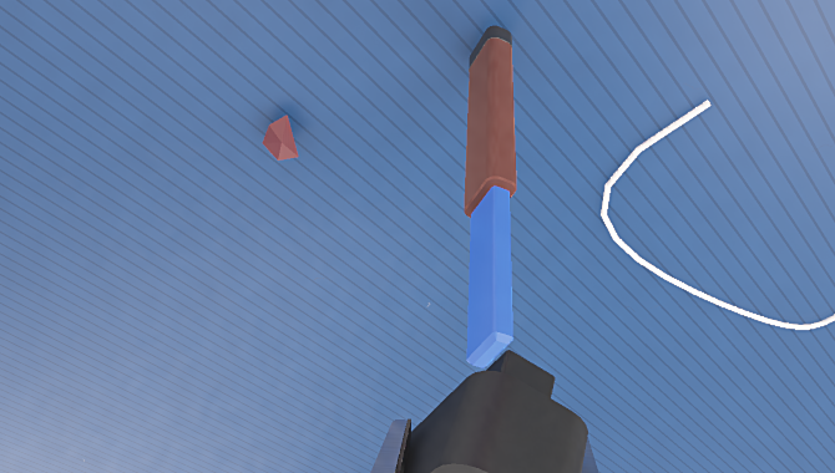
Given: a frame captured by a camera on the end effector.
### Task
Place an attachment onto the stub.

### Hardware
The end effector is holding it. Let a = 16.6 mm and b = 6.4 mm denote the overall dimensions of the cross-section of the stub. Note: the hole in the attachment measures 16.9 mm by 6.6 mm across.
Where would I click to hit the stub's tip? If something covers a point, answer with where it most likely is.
[489, 354]
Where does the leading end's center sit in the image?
[507, 385]
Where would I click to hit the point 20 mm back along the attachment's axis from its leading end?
[484, 463]
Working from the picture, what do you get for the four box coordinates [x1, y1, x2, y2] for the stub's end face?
[473, 341, 506, 367]
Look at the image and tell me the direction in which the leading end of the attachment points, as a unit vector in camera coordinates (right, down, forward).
[0.27, -0.58, 0.77]
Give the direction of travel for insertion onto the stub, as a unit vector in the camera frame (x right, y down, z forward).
[0.01, -0.69, 0.72]
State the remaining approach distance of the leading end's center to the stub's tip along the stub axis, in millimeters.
21 mm
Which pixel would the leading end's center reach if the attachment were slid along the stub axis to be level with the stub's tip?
[505, 310]
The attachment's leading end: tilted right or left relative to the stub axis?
Right
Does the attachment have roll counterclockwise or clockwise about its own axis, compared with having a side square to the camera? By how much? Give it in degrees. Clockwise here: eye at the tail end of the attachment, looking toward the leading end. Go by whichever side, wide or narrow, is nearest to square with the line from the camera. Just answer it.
Clockwise, 20°
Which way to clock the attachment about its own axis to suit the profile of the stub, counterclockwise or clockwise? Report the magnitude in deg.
0°
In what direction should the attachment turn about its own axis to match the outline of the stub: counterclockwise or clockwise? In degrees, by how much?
0°
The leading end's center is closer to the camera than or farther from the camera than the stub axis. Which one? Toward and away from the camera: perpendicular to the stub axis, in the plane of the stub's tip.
Closer
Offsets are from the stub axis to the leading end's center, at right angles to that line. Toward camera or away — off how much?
20 mm toward the camera.
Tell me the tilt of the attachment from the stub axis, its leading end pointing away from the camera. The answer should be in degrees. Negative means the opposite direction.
7
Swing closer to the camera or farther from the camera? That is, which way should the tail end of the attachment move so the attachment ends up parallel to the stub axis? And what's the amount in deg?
Farther, 7°
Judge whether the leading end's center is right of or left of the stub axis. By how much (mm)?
Right, 4 mm
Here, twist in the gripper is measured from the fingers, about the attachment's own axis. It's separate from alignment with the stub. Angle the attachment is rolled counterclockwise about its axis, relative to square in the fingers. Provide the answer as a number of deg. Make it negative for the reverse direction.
-28
